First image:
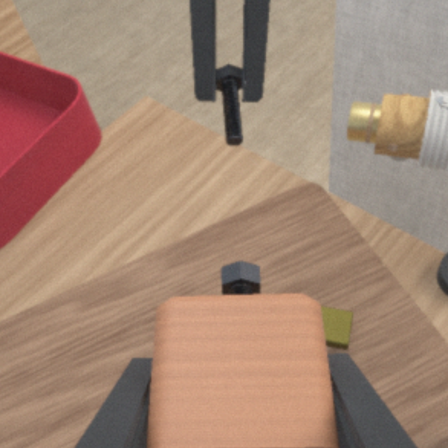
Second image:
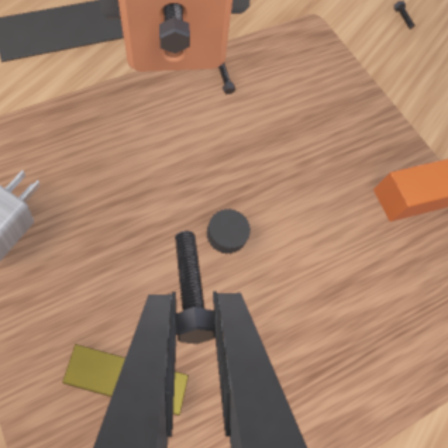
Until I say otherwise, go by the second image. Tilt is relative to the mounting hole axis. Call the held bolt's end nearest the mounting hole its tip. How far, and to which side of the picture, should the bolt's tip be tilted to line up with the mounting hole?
3° to the right

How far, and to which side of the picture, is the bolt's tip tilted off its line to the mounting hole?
3° to the left

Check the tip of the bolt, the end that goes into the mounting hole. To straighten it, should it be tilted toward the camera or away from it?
Toward the camera

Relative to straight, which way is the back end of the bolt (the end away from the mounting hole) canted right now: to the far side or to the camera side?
Camera side

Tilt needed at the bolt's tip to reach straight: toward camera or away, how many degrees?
Toward, 11°

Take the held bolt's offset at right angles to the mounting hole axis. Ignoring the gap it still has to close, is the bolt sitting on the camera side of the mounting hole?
Yes

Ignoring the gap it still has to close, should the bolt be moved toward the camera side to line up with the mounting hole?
No

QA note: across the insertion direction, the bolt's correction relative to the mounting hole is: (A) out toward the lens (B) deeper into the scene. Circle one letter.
B
